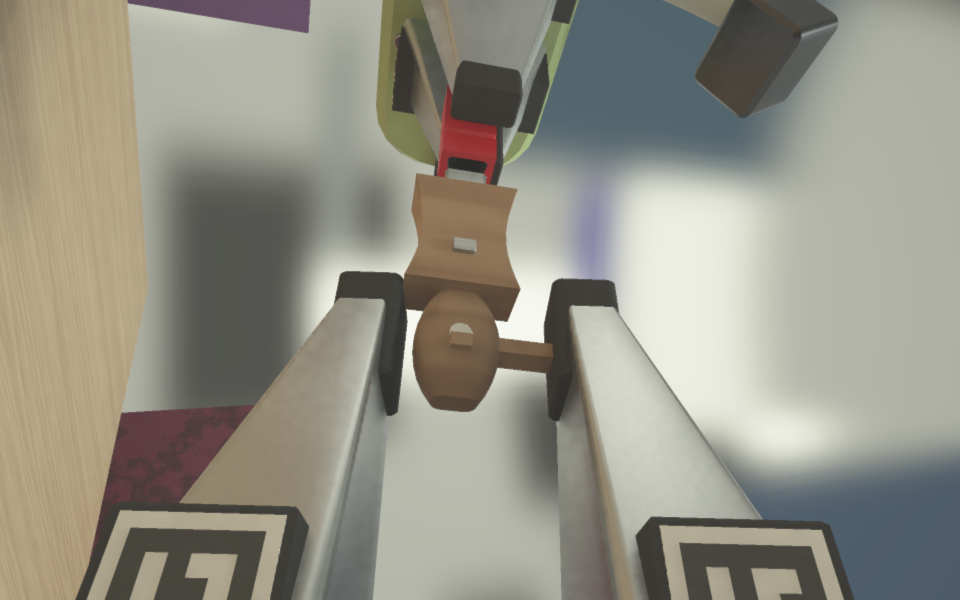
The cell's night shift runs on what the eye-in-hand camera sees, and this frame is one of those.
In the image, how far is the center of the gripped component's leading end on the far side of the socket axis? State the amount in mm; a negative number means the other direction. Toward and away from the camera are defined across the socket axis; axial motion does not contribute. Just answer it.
-9.9
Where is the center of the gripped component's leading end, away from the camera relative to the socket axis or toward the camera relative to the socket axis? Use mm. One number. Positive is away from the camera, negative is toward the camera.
-9.9
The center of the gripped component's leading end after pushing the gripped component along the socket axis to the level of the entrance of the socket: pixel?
[466, 131]
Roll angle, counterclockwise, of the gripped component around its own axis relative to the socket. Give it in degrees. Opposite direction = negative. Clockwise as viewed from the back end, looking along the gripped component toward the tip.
0
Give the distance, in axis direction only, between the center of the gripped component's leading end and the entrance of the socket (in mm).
14.4 mm
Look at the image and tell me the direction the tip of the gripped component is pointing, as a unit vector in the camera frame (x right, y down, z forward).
[0.02, -0.80, 0.60]
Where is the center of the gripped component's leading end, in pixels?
[464, 180]
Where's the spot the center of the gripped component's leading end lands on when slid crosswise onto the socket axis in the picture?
[463, 218]
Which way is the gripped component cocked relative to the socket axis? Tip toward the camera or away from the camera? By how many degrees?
0 degrees
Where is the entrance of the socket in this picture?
[465, 169]
